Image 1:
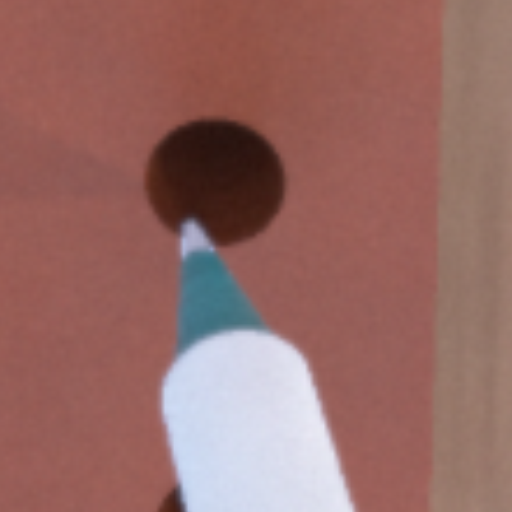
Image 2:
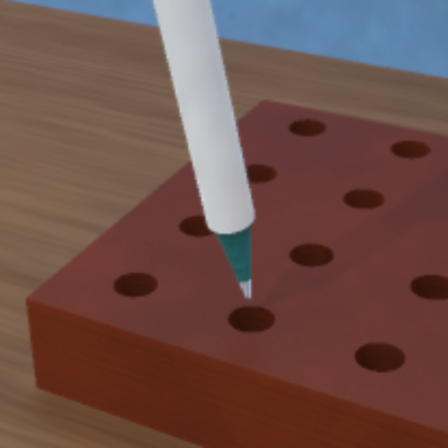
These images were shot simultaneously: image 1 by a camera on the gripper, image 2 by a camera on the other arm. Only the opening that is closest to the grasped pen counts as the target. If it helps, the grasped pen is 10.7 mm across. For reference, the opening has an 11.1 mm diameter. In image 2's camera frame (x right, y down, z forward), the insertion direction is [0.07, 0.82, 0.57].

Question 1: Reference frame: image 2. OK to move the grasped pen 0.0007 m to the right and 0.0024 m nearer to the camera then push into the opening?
Not yet. Tilt the grasped pen's rear end 10 degrees to the right and 7 degrees further from the camera, pivoting on its leading end. Then make that move, and guide it straight in.
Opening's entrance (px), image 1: x=215, y=183
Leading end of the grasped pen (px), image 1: x=190, y=227
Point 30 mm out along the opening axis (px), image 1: x=199, y=364
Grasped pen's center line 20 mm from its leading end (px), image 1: x=230, y=369
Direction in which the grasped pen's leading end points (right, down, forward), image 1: [-0.23, -0.56, 0.79]
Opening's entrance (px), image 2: x=251, y=319
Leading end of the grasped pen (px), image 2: x=248, y=297
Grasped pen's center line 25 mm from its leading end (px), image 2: x=229, y=211
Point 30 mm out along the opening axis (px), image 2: x=251, y=206
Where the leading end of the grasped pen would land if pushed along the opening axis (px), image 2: x=248, y=313
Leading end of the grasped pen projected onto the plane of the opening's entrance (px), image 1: x=192, y=202
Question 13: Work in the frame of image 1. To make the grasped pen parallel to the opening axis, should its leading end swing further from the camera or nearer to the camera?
Further
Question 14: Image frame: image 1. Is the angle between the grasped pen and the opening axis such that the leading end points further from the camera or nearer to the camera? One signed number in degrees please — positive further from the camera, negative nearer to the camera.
-4
